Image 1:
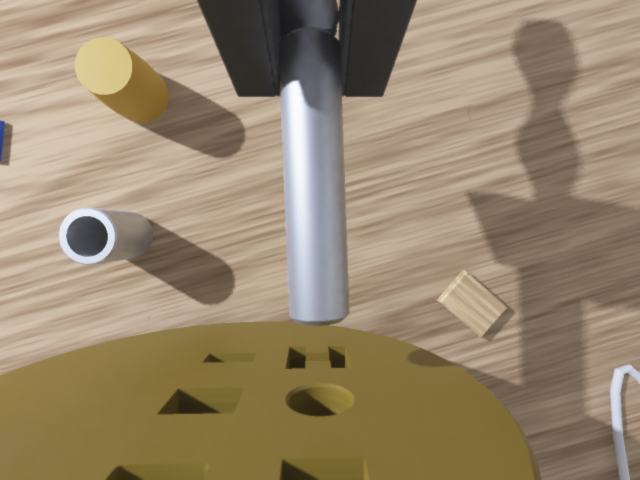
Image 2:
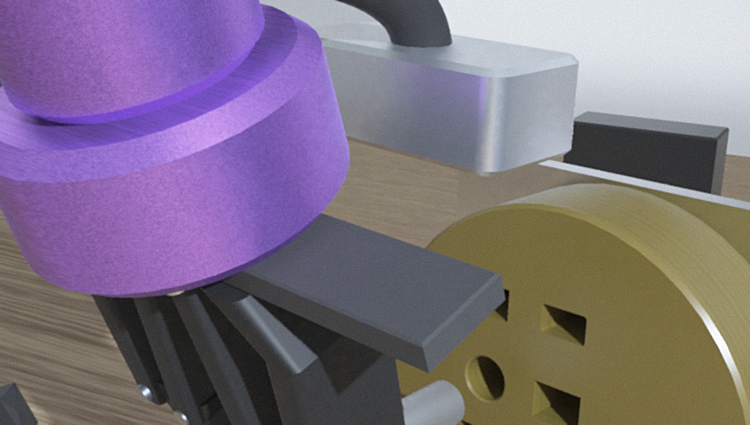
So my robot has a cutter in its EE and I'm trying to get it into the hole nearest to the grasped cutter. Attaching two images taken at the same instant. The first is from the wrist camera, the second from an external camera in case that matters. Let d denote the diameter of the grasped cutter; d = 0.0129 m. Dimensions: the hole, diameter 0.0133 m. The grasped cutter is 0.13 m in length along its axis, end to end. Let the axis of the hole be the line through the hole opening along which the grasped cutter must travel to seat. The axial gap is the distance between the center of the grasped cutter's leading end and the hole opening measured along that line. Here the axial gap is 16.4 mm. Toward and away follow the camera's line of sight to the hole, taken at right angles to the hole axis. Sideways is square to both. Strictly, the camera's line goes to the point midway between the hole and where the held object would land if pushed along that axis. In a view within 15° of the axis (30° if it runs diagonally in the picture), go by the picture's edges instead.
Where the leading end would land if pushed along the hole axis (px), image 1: [319, 395]
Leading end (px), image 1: [319, 319]

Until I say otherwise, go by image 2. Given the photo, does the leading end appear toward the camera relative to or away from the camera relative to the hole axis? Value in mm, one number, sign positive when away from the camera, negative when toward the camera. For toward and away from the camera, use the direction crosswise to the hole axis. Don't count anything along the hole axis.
0.8

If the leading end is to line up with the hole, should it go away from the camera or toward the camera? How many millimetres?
0.8 mm toward
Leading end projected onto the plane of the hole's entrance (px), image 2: [484, 383]
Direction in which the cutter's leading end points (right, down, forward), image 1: [0.04, 1.00, 0.03]
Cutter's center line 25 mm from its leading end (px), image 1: [315, 201]
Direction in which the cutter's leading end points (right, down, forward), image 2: [0.65, -0.19, 0.73]
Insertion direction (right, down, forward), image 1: [0.00, 1.00, 0.03]
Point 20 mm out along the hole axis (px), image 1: [319, 303]
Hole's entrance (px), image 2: [484, 378]
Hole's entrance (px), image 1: [319, 398]
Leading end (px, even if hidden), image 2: [448, 401]
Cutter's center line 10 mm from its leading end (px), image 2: [426, 413]
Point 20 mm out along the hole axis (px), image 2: [440, 400]
